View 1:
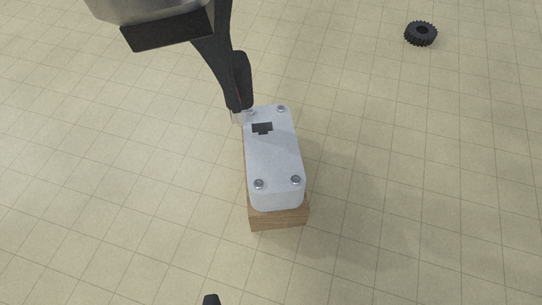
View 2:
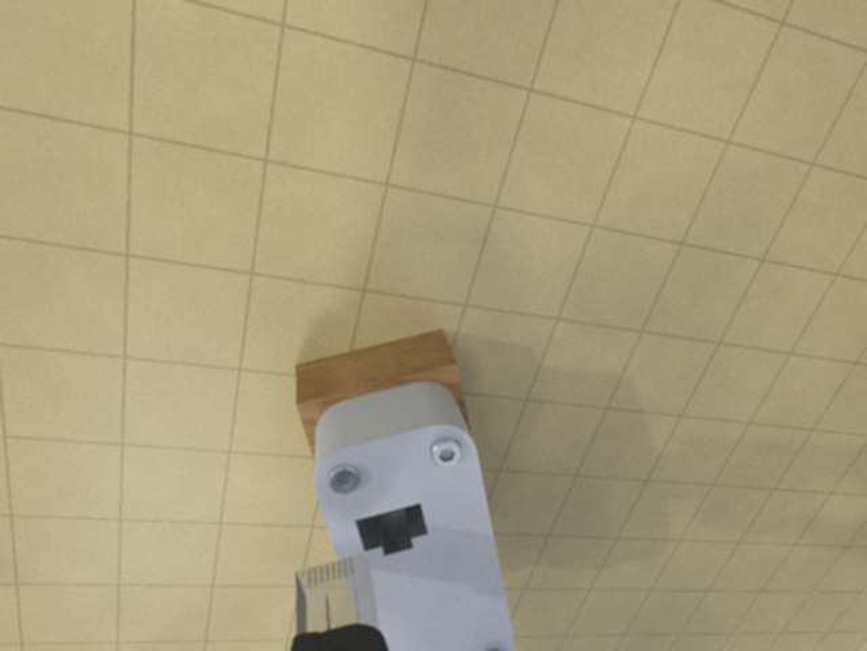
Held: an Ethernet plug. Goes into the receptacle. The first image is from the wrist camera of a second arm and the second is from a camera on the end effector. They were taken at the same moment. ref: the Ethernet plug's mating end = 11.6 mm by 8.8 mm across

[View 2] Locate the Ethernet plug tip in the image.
[334, 573]

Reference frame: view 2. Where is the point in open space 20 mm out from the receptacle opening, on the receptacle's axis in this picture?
[405, 609]

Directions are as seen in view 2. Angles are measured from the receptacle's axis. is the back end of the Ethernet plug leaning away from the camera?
yes

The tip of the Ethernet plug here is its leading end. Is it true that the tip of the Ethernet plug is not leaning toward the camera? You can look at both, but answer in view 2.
No

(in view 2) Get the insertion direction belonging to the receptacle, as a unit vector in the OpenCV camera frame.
[-0.16, -0.35, 0.92]

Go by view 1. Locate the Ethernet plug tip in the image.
[242, 118]

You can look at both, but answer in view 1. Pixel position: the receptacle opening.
[262, 127]

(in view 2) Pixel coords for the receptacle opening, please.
[392, 527]

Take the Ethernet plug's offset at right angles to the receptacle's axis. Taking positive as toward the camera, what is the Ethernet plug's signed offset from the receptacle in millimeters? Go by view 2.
-1.3 mm

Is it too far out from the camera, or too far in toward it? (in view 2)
Too far out from the camera, 1.3 mm.

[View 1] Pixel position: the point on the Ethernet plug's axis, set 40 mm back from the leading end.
[234, 62]

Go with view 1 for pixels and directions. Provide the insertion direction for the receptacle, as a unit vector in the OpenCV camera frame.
[0.04, 0.62, 0.78]

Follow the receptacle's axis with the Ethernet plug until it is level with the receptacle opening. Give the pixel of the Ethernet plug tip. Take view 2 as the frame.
[334, 541]

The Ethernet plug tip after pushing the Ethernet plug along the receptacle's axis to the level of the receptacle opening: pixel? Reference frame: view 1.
[243, 128]

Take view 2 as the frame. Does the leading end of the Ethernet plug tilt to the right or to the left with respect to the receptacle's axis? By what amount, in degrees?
Left, 2°

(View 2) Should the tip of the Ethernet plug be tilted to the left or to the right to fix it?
The tip should be tilted to the right.

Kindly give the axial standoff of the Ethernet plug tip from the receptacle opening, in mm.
8.5 mm

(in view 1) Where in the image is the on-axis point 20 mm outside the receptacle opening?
[260, 100]

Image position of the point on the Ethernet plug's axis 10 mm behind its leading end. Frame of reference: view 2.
[338, 625]
